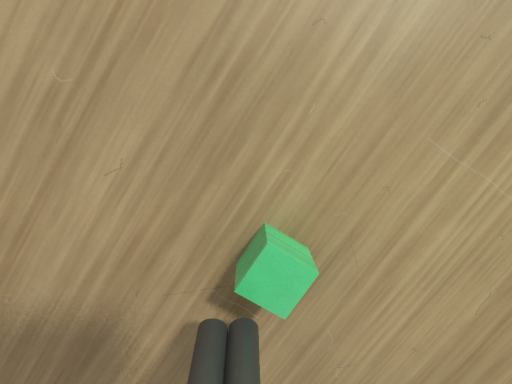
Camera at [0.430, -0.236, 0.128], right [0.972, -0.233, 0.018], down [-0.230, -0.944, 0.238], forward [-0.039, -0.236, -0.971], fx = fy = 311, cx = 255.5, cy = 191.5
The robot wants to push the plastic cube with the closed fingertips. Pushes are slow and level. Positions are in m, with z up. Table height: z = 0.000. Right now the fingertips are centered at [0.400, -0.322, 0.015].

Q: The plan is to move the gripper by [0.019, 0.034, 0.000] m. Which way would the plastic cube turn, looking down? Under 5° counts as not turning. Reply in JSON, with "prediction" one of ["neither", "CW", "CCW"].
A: {"prediction": "CW"}
